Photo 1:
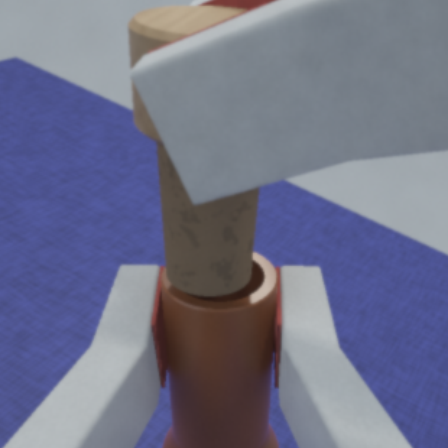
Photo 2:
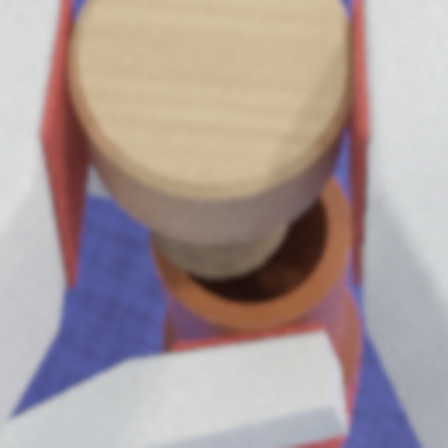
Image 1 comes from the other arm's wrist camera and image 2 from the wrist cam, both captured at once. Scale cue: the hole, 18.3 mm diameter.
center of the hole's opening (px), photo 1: (219, 275)
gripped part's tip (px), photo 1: (208, 272)
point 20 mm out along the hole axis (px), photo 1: (219, 183)
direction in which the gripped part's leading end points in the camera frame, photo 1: [-0.06, 0.80, 0.60]
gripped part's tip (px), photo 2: (217, 208)
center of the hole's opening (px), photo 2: (250, 228)
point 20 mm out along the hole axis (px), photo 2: (244, 170)
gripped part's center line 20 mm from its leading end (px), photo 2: (216, 150)
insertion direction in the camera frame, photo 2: [-0.03, 0.36, 0.93]
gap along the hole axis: 3 mm
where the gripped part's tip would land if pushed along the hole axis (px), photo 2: (219, 215)
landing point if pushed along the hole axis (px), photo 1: (209, 284)
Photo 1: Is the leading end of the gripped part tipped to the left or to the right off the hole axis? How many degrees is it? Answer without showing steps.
2° left
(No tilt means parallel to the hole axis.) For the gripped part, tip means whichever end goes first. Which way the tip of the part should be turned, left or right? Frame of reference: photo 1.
It should be turned to the right.
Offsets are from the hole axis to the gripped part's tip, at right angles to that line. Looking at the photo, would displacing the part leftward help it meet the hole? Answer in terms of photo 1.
No
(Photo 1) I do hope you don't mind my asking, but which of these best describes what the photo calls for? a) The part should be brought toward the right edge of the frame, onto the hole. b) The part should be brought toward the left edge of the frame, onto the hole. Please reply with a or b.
a
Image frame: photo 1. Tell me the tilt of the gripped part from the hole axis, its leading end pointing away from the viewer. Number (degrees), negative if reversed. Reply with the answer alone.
-2
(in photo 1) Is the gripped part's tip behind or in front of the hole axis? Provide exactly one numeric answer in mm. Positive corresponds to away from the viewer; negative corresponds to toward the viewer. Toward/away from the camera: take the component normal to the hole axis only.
-3
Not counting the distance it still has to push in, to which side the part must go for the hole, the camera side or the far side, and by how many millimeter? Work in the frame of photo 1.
To the far side, 3 mm.
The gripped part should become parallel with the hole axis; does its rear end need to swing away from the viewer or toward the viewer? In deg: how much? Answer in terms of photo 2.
1° away
